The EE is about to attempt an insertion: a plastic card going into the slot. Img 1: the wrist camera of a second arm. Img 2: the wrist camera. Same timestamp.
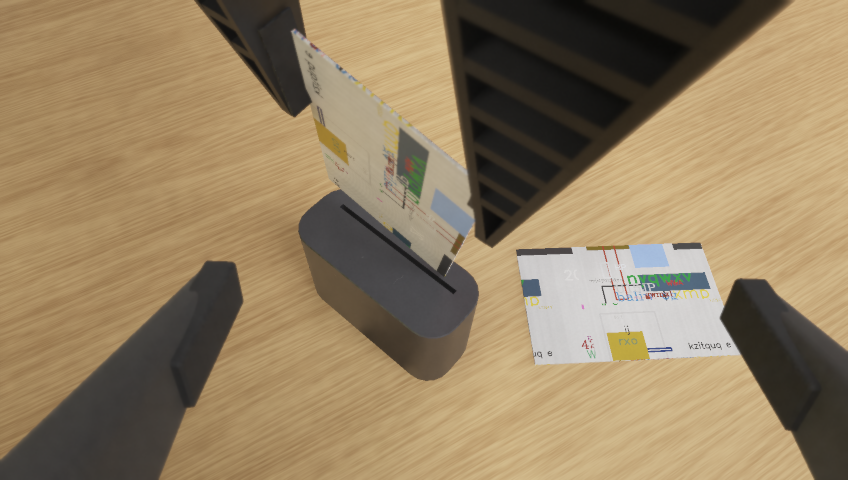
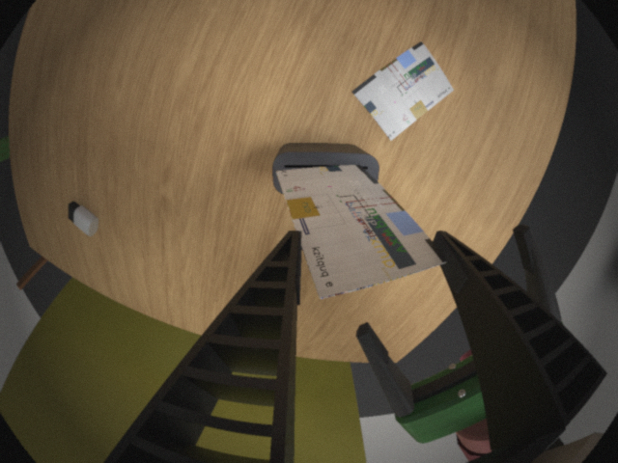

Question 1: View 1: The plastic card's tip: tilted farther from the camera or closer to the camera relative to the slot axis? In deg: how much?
17° farther
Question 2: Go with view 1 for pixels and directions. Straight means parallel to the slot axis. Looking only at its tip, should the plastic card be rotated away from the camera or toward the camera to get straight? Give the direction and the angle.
Toward the camera, 17°
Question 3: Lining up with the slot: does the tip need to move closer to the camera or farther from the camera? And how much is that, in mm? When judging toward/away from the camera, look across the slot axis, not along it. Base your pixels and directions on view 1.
4 mm closer
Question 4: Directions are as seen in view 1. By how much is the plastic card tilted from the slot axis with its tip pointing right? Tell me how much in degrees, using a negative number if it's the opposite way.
-2
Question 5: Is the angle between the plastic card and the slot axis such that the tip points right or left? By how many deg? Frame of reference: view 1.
2° left
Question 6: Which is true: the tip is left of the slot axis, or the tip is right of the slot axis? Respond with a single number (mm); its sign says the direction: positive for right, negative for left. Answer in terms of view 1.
-3
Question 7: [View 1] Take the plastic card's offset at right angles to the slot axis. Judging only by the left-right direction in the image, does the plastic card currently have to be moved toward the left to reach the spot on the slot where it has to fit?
No
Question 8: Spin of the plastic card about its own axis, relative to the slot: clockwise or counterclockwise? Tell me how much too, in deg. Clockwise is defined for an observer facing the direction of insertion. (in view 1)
1° counterclockwise
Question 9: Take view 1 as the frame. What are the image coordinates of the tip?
[386, 226]
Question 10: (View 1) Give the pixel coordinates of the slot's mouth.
[395, 247]
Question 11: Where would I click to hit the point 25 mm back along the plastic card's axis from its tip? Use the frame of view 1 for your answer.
[386, 203]
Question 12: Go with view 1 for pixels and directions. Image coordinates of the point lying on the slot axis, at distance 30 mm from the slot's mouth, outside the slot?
[394, 198]
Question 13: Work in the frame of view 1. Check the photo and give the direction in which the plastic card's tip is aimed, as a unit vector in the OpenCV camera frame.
[-0.07, 0.25, 0.96]
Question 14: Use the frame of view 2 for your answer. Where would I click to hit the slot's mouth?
[327, 166]
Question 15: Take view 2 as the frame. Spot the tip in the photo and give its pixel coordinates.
[320, 167]
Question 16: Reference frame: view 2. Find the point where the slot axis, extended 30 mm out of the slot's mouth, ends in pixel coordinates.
[334, 180]
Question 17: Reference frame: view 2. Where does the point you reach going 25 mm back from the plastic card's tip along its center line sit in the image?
[334, 187]
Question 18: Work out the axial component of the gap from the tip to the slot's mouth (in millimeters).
7
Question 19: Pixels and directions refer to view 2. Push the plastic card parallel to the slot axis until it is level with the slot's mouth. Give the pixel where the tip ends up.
[319, 164]
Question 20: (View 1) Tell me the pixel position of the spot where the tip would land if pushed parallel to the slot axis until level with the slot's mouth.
[386, 237]
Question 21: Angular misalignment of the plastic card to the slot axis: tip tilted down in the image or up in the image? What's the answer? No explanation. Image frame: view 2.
up
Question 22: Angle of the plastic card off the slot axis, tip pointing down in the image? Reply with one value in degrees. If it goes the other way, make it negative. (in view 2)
-11
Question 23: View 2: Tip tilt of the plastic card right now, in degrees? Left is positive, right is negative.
+13°
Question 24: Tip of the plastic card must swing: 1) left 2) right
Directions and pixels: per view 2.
2
